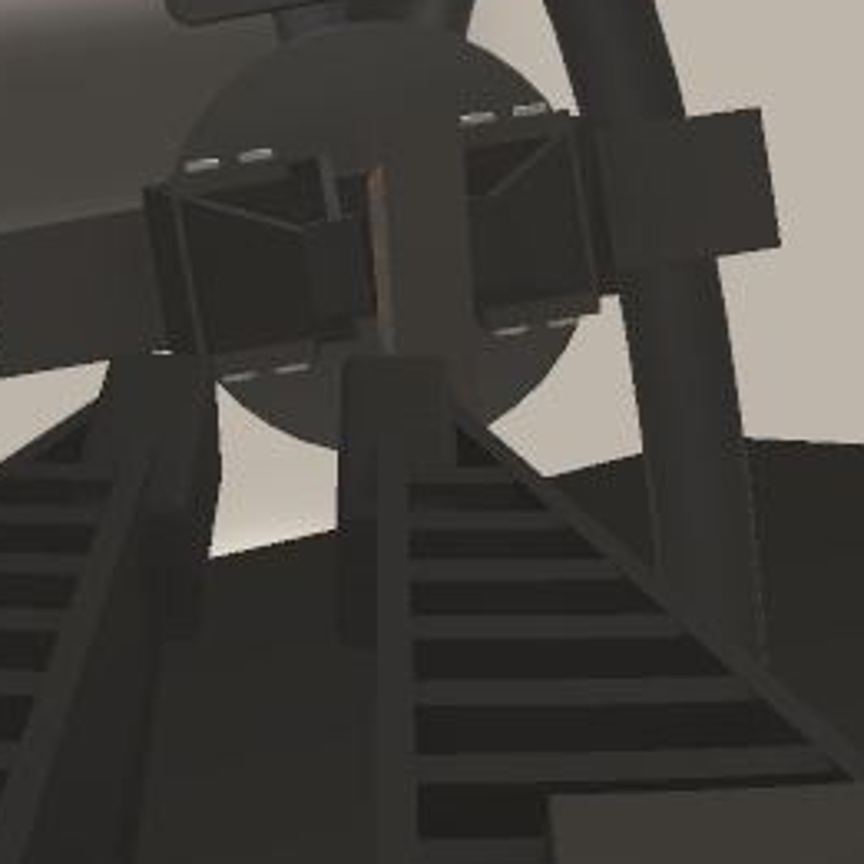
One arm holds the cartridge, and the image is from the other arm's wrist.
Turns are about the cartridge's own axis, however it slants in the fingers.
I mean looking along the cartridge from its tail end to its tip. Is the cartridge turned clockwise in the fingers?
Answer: no
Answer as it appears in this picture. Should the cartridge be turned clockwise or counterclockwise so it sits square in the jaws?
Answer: counterclockwise
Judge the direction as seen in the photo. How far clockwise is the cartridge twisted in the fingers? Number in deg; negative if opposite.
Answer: 6
